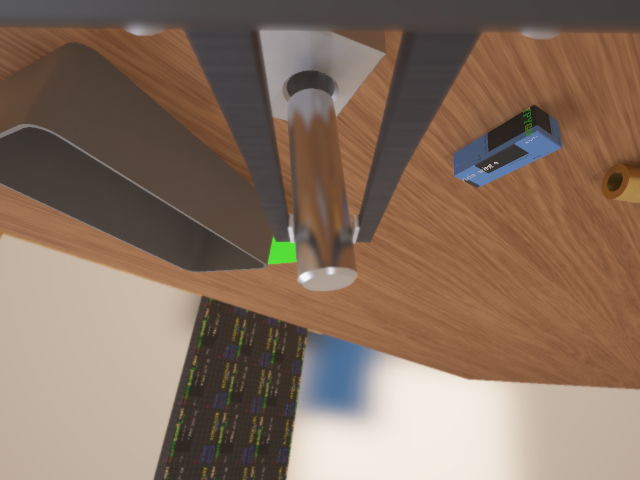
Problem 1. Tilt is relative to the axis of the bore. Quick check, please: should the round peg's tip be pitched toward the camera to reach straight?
Yes
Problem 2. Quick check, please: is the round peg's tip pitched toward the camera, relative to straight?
No
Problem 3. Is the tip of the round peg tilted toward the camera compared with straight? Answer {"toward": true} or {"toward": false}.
{"toward": false}
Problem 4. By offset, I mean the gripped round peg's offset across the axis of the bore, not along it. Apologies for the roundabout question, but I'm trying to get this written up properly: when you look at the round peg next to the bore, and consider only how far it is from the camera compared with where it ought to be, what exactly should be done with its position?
Move it farther from the camera
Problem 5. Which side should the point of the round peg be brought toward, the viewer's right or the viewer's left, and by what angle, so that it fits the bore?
The viewer's right, 4.9°
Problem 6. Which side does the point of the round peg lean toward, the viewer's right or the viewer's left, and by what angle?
The viewer's left, 4.9°
